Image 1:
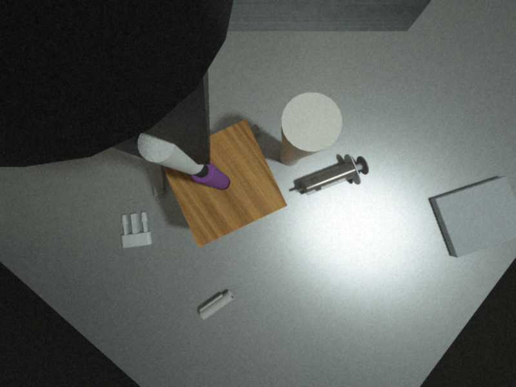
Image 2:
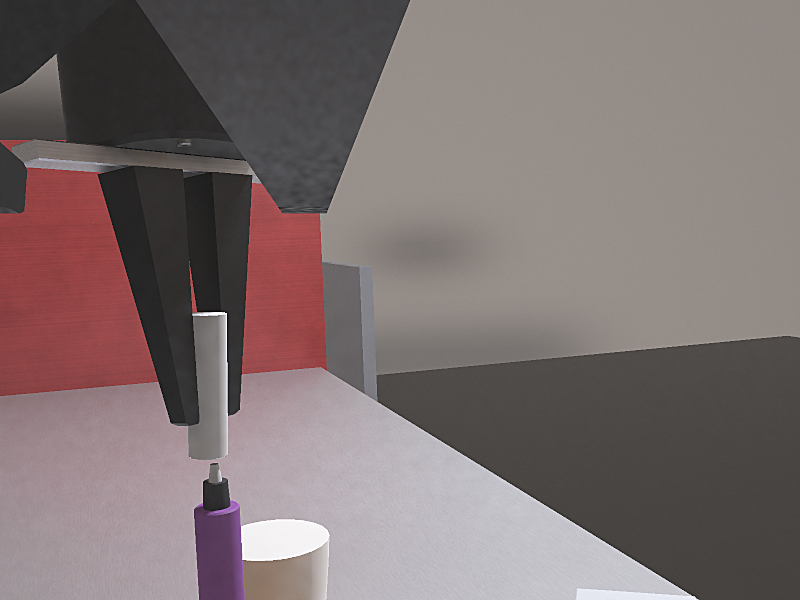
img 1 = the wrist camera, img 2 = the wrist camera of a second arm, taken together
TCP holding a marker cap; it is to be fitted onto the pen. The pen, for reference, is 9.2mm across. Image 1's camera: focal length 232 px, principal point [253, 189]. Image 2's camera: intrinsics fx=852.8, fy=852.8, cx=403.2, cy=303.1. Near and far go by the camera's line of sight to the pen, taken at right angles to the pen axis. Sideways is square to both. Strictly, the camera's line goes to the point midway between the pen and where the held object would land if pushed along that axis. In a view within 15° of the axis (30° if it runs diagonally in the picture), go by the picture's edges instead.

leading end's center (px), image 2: [208, 455]
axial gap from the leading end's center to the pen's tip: 3.0 mm
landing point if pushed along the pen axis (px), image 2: [208, 464]
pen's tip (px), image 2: [214, 464]
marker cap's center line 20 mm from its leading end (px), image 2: [207, 396]
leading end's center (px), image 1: [192, 162]
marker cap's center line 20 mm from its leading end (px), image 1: [181, 156]
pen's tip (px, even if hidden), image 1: [195, 166]
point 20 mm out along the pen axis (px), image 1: [183, 160]
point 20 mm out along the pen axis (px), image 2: [210, 405]
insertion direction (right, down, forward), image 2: [0.04, 1.00, 0.09]
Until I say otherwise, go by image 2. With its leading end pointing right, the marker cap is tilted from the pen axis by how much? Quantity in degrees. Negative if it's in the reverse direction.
-2.5
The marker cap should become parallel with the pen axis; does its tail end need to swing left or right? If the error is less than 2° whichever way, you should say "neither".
left
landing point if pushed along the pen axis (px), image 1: [193, 163]
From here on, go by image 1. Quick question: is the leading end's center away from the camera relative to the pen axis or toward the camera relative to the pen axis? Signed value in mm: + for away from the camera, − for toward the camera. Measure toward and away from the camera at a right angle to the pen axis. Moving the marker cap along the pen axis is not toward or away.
1.6
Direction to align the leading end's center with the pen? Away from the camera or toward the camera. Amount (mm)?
1.6 mm toward
